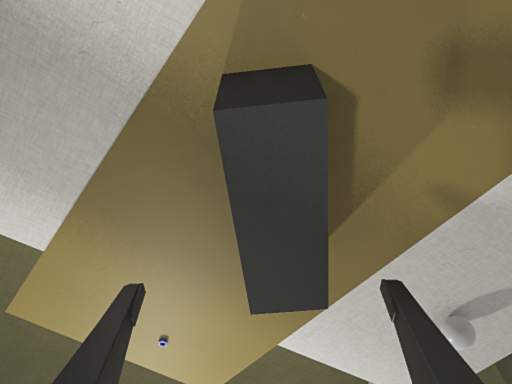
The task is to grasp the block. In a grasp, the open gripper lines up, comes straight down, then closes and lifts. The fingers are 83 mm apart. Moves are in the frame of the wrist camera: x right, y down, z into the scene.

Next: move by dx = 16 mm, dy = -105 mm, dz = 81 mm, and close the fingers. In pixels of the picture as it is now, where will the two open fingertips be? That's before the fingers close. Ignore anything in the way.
(215, 67) and (360, 64)

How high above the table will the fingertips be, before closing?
45 mm

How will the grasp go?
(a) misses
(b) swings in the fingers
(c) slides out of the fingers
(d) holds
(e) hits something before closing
a

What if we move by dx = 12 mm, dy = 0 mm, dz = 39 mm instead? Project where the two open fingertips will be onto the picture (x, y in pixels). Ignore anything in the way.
(196, 265) and (377, 262)

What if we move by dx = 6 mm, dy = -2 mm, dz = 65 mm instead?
(192, 251) and (349, 248)

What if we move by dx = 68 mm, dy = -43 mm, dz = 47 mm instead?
(315, 172) and (489, 168)

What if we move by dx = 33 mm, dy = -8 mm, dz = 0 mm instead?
(239, 266) and (475, 261)
